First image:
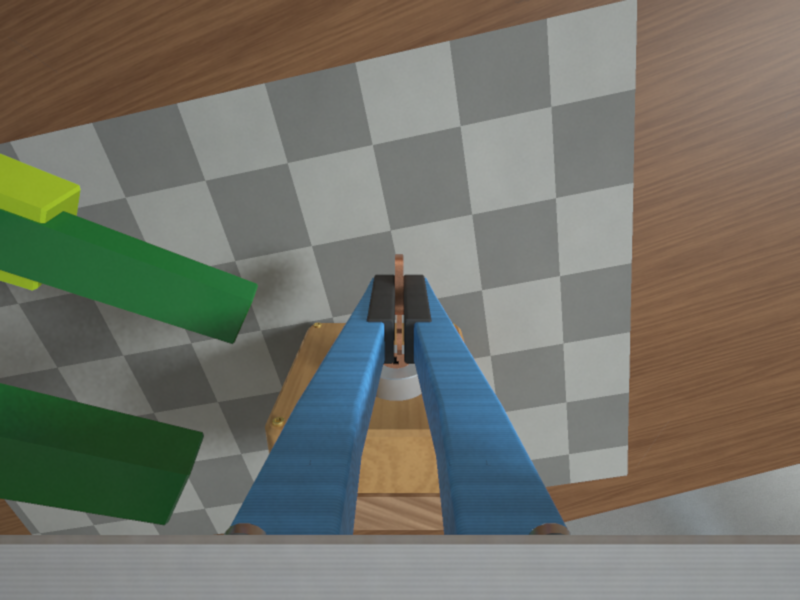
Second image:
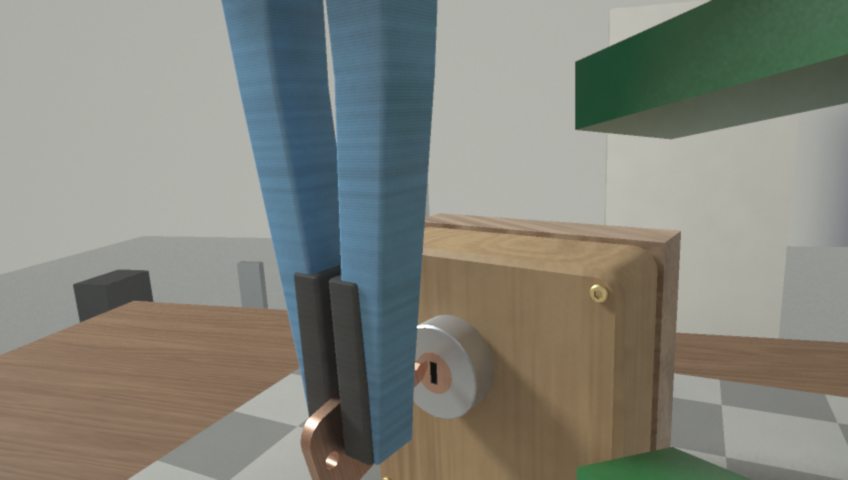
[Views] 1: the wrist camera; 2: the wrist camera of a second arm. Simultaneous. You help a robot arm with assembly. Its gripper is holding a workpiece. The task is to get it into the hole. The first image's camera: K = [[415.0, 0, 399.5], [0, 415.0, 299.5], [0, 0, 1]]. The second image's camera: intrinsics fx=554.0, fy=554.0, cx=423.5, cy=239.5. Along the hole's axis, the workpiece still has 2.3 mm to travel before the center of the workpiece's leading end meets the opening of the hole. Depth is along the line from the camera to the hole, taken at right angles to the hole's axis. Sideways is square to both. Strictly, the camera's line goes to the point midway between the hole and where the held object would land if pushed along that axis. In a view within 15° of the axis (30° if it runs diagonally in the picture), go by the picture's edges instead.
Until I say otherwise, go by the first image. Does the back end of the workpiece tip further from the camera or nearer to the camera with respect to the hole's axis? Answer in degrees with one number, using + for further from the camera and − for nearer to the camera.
13
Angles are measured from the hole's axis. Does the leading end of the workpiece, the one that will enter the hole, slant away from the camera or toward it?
toward
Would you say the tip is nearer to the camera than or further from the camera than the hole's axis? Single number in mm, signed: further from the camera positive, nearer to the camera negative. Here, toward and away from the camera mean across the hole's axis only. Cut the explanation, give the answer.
-3.8
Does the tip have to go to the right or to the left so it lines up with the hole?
Left
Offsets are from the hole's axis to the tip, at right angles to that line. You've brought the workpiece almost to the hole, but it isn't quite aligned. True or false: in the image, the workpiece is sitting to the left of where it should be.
False
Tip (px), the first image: [399, 360]
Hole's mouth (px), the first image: [396, 360]
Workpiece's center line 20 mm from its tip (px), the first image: [399, 313]
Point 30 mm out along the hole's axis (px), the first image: [395, 295]
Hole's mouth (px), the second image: [433, 373]
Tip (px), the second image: [424, 362]
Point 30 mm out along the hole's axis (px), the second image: [361, 420]
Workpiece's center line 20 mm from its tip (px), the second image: [379, 406]
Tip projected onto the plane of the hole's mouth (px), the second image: [429, 359]
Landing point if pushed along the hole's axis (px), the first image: [399, 365]
